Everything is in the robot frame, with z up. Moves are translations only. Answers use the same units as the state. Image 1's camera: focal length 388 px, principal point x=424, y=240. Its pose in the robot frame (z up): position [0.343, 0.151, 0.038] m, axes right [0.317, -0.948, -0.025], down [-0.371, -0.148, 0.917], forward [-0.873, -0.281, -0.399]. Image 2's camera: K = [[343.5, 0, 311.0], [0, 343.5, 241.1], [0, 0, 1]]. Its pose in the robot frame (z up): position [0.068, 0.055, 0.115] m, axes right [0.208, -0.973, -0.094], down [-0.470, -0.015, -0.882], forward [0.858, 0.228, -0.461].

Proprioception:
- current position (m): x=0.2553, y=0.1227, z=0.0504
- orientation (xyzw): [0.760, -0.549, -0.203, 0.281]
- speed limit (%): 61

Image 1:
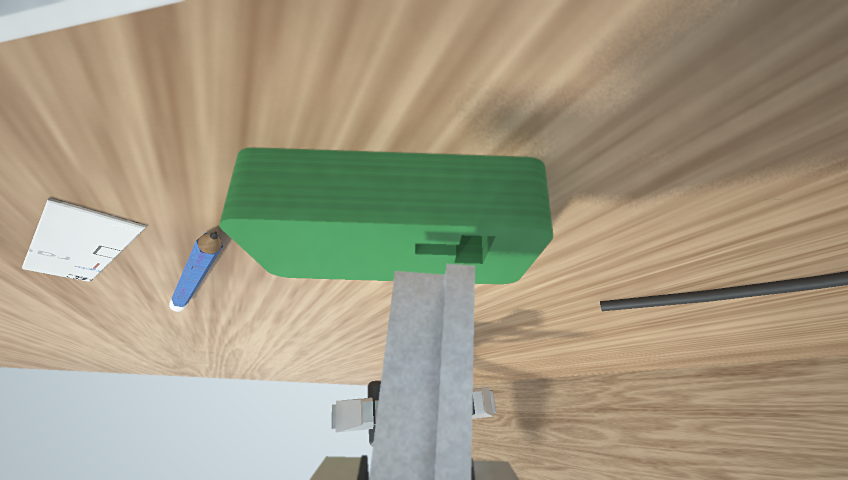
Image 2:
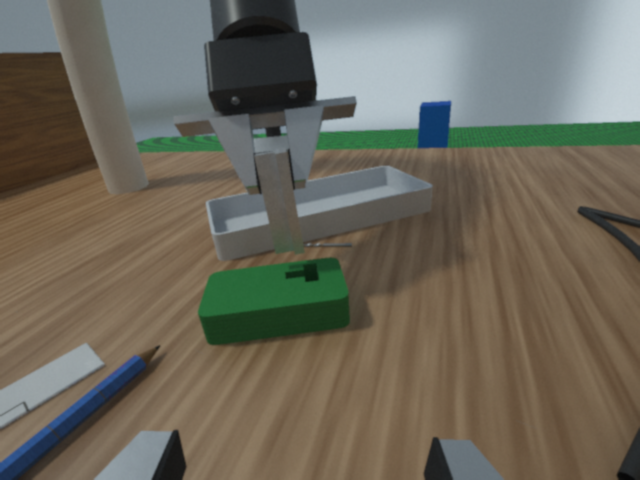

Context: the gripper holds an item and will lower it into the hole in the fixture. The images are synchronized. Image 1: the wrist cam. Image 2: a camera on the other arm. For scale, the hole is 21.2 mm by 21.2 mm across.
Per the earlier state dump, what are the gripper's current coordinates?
x=0.2553, y=0.1227, z=0.0504

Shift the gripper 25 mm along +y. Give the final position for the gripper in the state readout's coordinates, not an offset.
x=0.2553, y=0.1477, z=0.0504
